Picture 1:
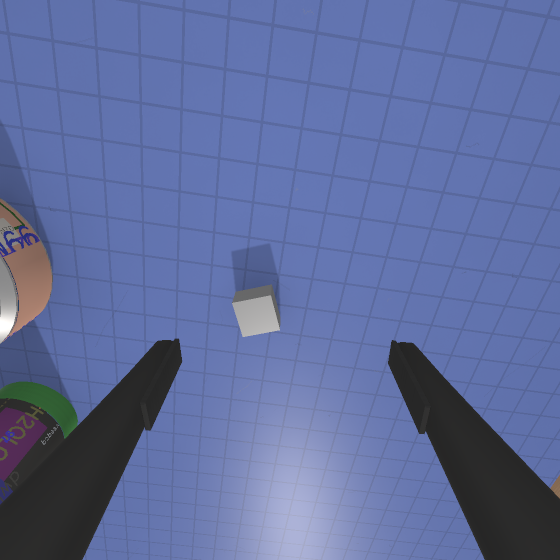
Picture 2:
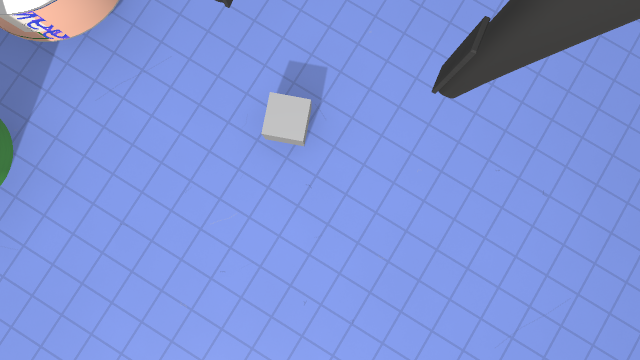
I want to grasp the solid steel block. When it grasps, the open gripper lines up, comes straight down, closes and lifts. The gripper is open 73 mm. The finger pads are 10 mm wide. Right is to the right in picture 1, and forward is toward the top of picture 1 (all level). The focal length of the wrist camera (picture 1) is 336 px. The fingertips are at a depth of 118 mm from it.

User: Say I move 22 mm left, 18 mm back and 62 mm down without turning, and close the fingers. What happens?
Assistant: It's held firmly, and lifts cleanly.
